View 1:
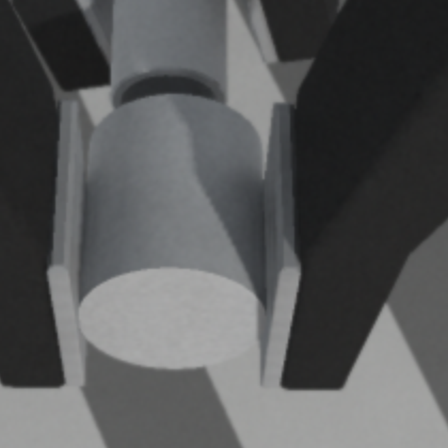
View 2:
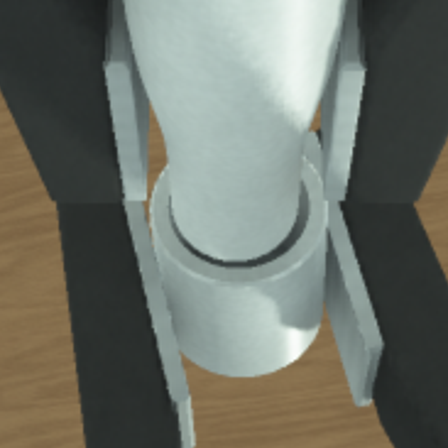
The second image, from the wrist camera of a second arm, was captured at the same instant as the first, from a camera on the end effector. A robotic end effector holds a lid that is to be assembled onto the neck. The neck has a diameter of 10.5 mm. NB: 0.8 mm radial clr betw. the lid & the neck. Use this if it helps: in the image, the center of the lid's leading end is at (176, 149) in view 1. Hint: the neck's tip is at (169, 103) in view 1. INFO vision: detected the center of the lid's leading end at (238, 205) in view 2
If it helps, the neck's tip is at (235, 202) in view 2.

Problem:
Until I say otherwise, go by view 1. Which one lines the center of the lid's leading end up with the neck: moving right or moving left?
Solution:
left
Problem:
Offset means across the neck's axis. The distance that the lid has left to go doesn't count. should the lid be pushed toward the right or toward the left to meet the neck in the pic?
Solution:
toward the left
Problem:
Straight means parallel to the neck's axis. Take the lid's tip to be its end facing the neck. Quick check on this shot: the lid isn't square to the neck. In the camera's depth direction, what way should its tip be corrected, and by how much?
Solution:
Toward the camera, 8°
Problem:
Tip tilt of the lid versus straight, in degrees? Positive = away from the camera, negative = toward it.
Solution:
+8°
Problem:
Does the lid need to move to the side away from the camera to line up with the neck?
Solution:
No
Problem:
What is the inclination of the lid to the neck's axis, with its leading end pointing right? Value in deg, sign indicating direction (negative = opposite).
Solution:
1
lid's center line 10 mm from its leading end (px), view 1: (174, 241)
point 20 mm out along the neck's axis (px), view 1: (166, 305)
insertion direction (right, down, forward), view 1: [0.00, -0.90, 0.44]
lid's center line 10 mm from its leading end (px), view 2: (241, 261)
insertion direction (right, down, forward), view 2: [0.00, -0.48, -0.88]
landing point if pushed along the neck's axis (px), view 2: (239, 186)
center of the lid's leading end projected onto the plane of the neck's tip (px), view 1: (176, 111)
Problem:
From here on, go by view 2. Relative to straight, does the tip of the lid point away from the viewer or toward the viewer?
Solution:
away
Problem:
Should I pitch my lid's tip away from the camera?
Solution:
No.
